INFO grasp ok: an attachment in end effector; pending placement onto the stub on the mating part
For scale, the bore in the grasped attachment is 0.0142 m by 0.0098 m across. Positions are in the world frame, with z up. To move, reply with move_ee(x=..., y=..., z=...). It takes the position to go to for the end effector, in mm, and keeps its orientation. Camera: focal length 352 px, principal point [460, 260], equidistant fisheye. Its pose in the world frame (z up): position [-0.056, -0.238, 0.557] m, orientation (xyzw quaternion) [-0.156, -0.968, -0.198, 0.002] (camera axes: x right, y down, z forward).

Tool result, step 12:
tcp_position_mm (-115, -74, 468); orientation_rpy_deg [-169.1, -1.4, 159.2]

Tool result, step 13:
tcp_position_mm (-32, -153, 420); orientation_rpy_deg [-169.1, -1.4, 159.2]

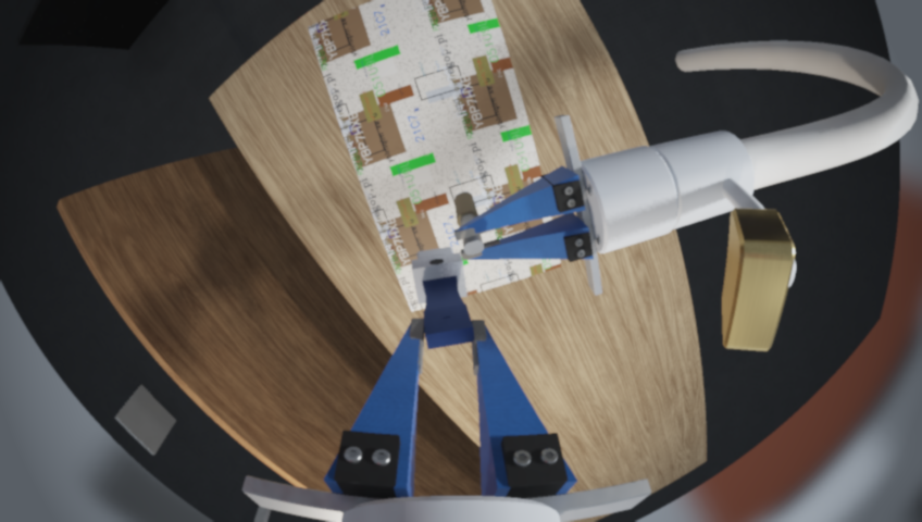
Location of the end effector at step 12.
(-115, -74, 468)
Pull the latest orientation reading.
[-169.1, -1.4, 159.2]
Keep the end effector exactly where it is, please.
move_ee(x=-32, y=-153, z=420)
